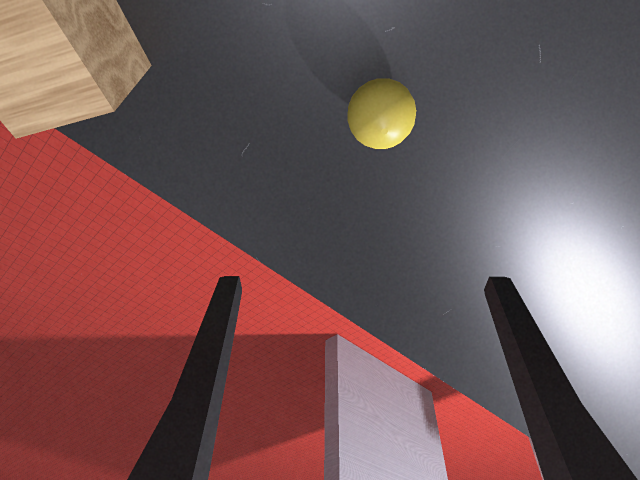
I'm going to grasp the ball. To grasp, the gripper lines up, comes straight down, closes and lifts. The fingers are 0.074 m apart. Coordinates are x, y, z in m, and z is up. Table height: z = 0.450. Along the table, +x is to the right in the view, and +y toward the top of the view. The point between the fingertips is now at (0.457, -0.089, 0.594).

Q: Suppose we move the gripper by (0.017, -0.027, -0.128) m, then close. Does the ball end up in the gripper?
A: No

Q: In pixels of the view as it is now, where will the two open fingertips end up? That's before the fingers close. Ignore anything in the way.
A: (310, 142) and (441, 142)

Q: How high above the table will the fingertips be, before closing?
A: 0.016 m

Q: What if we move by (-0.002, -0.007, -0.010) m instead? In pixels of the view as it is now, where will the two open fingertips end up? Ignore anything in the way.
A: (241, 273) and (466, 274)

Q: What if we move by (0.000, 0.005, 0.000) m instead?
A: (238, 269) and (491, 270)

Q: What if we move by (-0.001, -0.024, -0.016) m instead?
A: (252, 293) and (453, 294)

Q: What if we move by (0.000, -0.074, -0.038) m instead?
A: (272, 322) and (423, 323)
